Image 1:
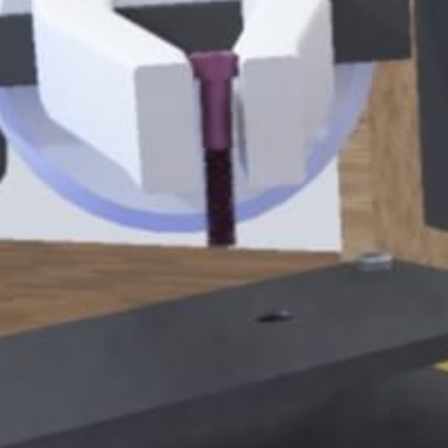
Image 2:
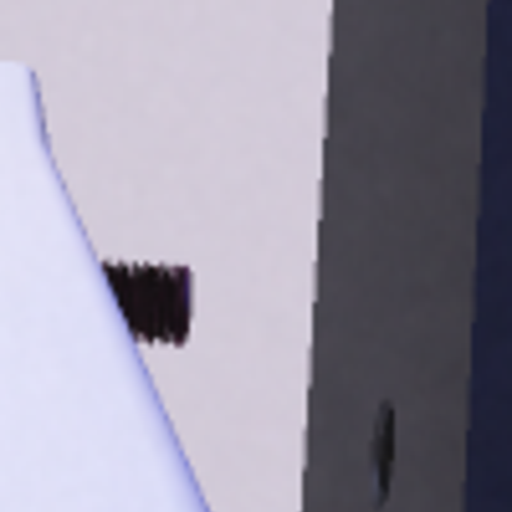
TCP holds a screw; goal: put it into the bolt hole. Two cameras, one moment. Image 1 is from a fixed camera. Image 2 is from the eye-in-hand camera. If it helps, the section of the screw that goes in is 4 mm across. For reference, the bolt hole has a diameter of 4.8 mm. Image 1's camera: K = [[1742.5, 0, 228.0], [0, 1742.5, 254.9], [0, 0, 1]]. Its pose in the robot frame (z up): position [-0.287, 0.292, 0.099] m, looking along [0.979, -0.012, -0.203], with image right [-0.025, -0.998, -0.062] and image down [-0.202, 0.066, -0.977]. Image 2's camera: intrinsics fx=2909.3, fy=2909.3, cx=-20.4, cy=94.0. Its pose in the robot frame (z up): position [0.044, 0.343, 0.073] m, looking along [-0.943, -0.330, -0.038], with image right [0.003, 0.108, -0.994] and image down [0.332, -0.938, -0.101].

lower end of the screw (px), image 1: (221, 245)
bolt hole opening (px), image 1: (272, 316)
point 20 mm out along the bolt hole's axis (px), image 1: (263, 156)
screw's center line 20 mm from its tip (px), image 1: (215, 80)
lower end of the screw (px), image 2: (186, 306)
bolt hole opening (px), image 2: (381, 454)
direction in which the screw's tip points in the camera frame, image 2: [1.00, 0.07, 0.06]
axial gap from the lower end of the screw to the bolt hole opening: 9.8 mm
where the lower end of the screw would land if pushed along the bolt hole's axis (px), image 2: (396, 326)
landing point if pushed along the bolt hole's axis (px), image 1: (226, 323)

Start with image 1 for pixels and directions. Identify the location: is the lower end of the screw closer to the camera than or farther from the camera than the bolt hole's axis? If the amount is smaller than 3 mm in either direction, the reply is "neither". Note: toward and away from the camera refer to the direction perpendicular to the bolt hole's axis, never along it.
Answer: neither

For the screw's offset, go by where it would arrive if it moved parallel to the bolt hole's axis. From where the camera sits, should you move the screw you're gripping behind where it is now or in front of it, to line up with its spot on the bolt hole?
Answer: Behind

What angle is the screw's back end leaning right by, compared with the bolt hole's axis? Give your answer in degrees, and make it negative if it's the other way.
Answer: 1

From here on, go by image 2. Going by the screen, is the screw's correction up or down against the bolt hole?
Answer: The correction is down on the screen.

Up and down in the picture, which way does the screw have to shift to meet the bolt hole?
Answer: Down

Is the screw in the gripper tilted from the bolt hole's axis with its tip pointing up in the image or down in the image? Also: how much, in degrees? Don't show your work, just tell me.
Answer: up, 2°
